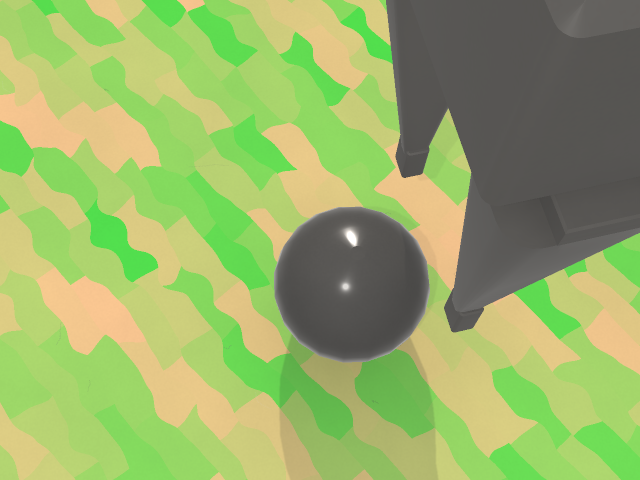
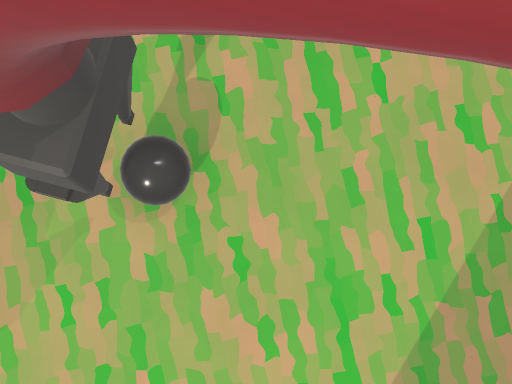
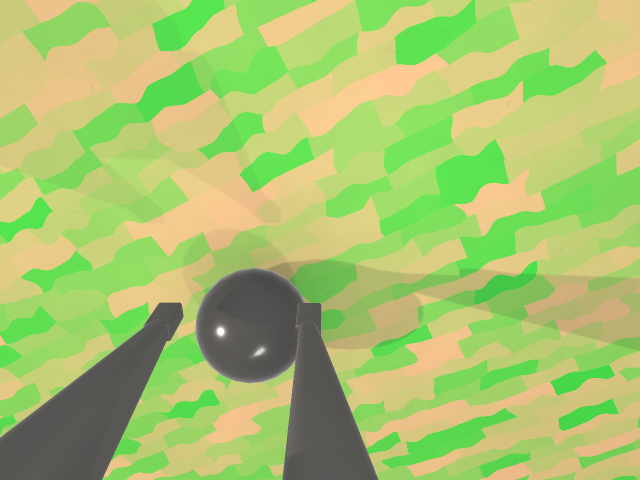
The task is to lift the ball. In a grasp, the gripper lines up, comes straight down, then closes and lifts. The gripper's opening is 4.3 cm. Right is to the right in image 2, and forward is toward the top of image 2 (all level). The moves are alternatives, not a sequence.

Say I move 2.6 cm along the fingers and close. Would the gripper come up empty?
Yes

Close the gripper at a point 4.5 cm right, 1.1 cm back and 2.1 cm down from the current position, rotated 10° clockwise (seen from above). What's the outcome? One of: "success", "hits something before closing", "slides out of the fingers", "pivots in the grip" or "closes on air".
slides out of the fingers

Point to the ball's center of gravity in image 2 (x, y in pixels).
(155, 170)

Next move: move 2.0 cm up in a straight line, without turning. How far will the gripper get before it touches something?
All the way
